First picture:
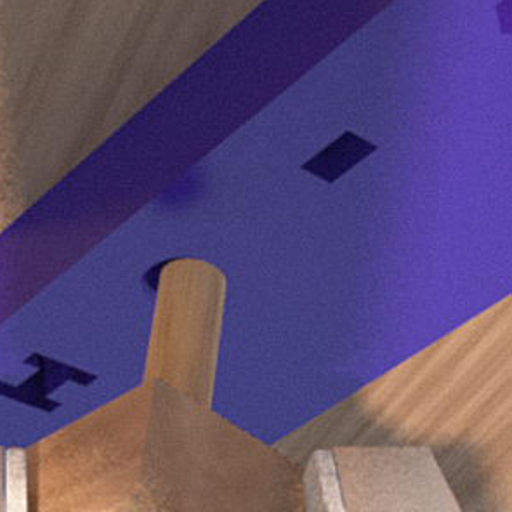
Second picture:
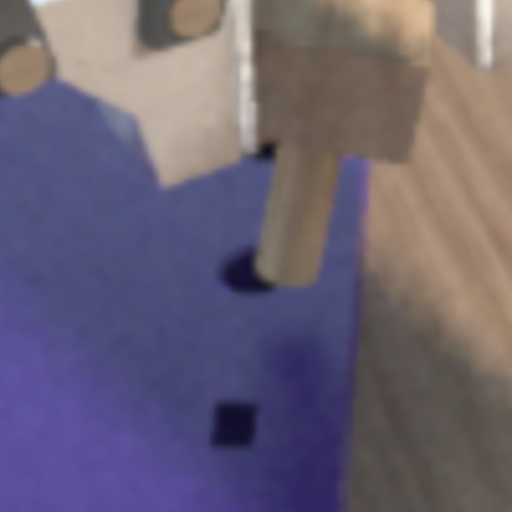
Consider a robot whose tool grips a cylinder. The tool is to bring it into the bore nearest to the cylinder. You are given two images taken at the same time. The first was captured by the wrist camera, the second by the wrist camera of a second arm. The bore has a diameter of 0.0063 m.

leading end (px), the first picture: (193, 280)
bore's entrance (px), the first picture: (177, 280)
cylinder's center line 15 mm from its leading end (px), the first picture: (172, 420)
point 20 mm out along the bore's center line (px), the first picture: (202, 464)
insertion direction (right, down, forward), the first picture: [-0.06, -0.72, 0.69]
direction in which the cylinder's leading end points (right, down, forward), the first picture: [0.17, -0.69, 0.70]
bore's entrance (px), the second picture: (252, 269)
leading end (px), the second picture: (287, 268)
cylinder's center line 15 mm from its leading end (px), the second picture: (313, 137)
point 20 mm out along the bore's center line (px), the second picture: (241, 109)
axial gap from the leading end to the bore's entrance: 5 mm
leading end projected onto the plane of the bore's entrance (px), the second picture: (289, 310)
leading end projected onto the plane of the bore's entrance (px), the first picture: (186, 234)
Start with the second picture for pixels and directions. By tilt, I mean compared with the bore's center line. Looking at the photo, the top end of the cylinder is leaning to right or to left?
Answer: right
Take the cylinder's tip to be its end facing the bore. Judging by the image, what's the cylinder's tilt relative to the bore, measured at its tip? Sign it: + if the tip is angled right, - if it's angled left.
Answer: -12°
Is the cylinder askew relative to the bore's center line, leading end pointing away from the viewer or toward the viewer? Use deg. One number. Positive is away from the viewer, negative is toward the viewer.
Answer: -6
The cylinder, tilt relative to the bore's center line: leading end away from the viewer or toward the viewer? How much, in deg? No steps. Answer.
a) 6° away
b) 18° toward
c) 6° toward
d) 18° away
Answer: c
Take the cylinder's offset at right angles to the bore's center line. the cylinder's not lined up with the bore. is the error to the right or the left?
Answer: to the right
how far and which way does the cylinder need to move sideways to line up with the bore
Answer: 3 mm left
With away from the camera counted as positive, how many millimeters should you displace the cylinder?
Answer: 6 mm
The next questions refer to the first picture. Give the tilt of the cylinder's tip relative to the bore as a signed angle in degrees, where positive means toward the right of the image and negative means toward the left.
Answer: +13°
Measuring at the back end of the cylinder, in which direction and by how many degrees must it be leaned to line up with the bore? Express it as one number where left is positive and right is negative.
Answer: -13°
